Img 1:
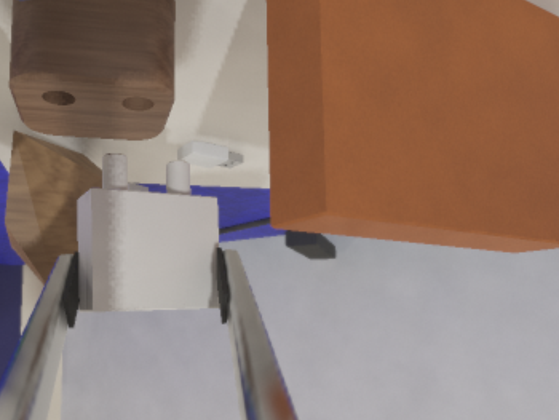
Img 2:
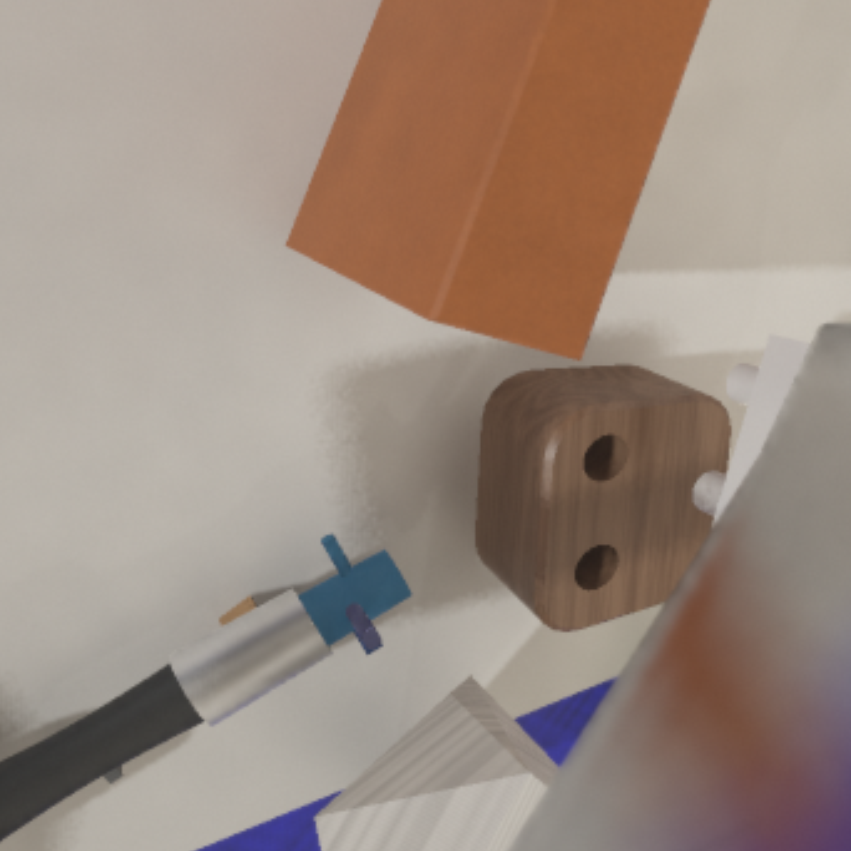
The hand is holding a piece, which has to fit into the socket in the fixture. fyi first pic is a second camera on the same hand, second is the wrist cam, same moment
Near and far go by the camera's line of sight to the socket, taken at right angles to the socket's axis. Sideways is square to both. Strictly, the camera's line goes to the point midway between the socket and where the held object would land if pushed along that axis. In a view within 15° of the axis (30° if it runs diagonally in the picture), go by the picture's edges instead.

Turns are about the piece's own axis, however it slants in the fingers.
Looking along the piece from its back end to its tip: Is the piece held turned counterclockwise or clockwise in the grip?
Clockwise

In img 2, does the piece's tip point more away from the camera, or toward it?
Away

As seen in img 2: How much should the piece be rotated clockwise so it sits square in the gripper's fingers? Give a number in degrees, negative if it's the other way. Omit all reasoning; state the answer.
-26.1

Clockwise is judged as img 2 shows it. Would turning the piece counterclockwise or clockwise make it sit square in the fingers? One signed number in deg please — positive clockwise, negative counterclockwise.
-26.1

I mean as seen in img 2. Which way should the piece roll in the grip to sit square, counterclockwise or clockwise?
Counterclockwise
